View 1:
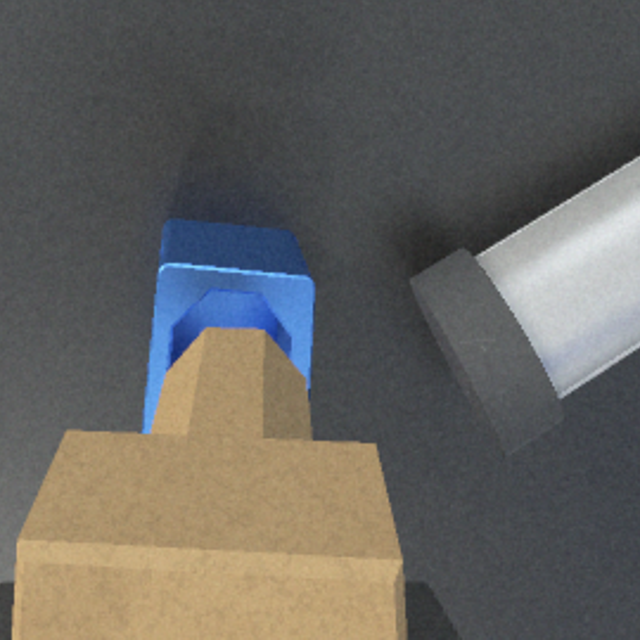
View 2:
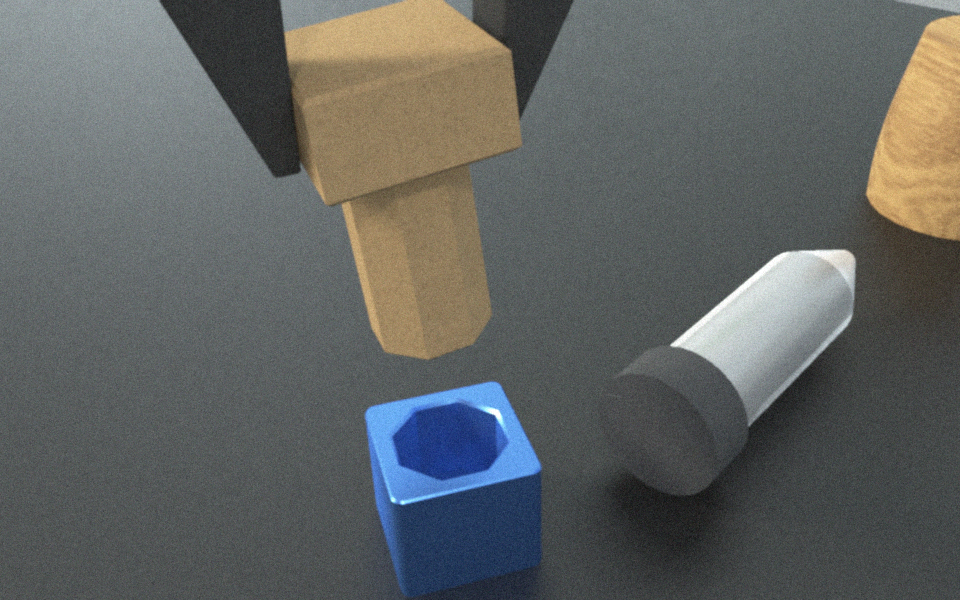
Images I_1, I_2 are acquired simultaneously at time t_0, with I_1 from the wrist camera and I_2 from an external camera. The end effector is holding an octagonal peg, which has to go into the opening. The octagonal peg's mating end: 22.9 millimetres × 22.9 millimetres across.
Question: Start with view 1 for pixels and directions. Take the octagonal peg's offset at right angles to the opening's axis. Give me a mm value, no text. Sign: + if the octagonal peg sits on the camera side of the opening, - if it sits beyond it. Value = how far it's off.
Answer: 5.3
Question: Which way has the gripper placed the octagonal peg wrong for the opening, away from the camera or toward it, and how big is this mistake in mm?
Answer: Toward the camera, 5.3 mm.
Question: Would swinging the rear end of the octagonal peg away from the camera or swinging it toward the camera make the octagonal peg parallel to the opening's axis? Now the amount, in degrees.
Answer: Away, 1°
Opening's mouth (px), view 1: (230, 362)
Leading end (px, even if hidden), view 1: (236, 406)
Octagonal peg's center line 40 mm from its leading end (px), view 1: (220, 611)
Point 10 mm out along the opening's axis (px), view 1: (233, 390)
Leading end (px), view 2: (432, 326)
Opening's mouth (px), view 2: (449, 437)
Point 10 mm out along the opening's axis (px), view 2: (447, 400)
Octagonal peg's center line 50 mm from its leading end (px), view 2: (387, 98)
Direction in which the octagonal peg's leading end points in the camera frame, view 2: [0.13, 0.81, 0.57]
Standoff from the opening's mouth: 25.9 mm
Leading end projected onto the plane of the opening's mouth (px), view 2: (439, 423)
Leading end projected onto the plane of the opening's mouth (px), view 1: (228, 331)
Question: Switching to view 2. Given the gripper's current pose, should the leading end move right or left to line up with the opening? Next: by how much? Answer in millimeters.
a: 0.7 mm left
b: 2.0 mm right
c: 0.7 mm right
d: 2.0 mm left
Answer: b
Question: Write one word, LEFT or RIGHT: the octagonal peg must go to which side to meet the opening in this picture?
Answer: RIGHT
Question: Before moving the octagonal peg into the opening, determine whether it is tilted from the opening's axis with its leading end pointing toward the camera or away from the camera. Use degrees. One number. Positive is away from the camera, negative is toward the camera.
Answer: 1
